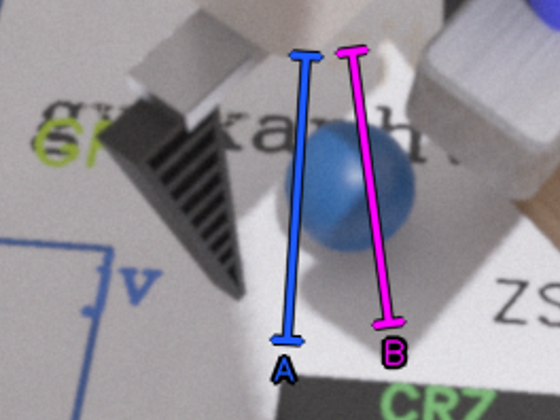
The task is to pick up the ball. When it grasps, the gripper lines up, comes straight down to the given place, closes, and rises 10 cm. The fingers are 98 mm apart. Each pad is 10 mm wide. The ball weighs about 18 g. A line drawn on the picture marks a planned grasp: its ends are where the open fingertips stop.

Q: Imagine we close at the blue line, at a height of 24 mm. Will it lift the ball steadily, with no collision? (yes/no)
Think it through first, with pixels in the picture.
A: Open fingertips: (287, 340) and (306, 55)
Way in: clear.
The fingers overlap it by 11 mm from their tips.
They only catch its edge, so the first finger pushes it aside.
Answer: no
